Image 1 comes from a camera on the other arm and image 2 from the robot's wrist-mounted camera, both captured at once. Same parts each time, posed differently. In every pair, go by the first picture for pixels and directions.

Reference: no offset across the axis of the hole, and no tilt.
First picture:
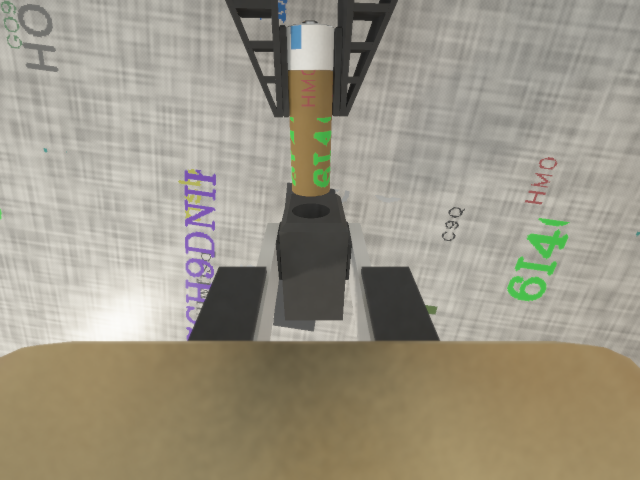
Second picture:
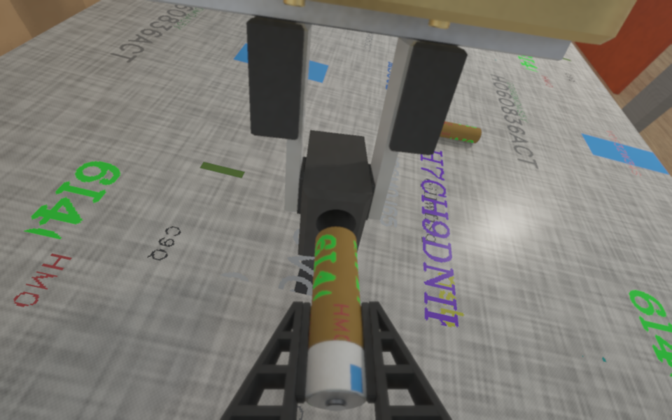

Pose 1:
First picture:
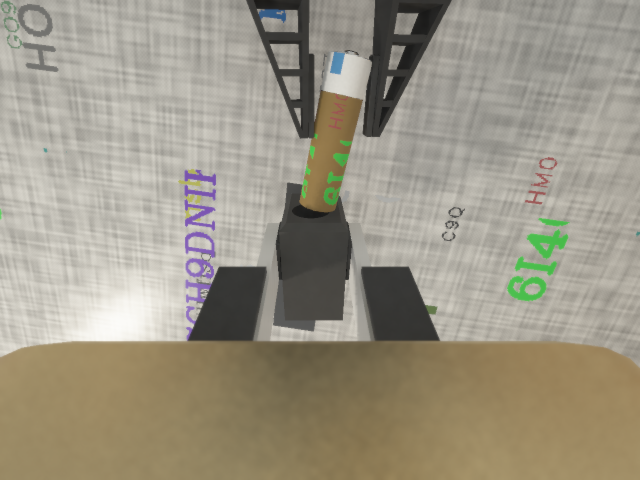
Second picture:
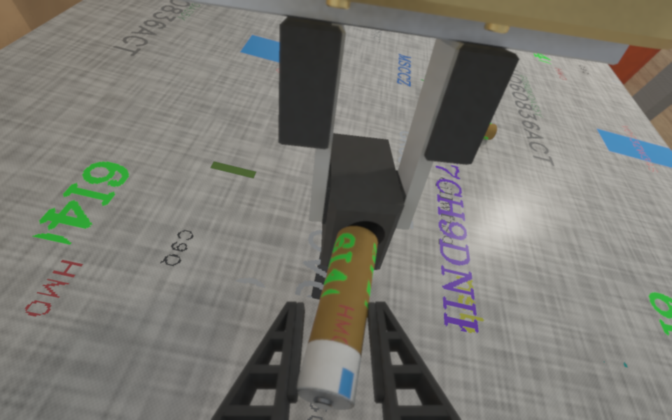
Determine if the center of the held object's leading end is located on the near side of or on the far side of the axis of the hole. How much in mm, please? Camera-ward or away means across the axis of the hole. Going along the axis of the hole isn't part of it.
0.2 mm to the far side
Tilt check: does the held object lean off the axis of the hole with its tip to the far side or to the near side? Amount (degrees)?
2 deg to the near side
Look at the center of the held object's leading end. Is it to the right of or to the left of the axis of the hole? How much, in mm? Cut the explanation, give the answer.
2.5 mm right
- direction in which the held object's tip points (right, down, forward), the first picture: [-0.20, 0.87, 0.45]

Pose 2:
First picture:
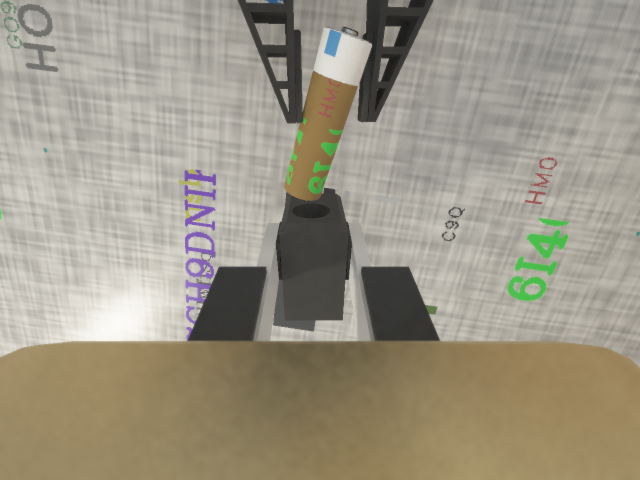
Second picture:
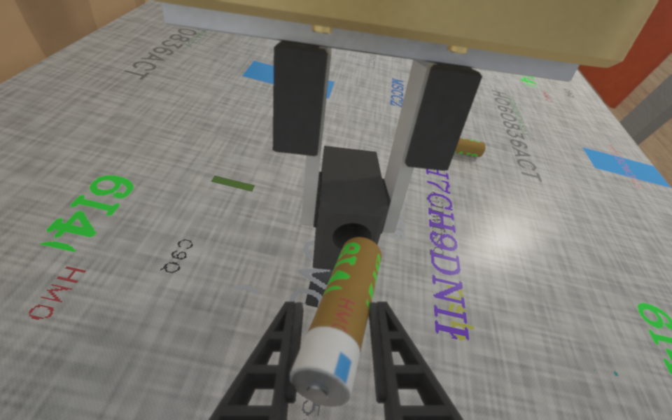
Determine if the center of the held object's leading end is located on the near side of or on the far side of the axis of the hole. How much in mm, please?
0.4 mm to the near side
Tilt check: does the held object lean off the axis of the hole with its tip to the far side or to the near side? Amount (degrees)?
8 deg to the far side
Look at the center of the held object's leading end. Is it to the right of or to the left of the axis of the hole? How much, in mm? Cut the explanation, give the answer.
3.3 mm left
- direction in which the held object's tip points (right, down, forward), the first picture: [-0.28, 0.77, 0.58]

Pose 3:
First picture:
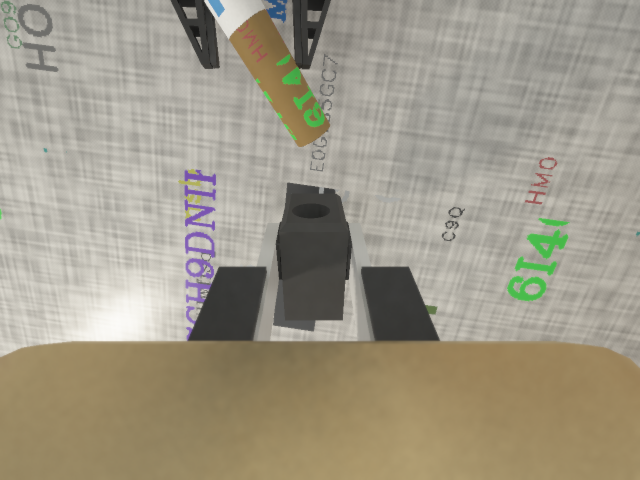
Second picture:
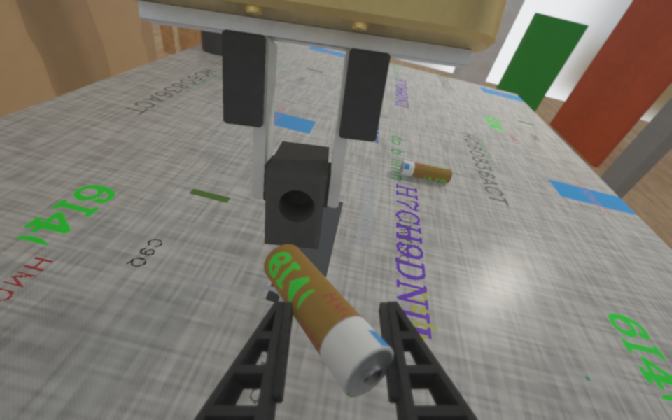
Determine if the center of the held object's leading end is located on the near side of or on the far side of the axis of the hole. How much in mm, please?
8.4 mm to the far side
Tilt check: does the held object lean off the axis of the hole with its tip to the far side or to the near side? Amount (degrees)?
6 deg to the far side
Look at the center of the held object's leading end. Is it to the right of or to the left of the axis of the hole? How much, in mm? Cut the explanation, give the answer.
1.3 mm right
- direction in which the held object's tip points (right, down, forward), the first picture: [0.53, 0.69, 0.49]
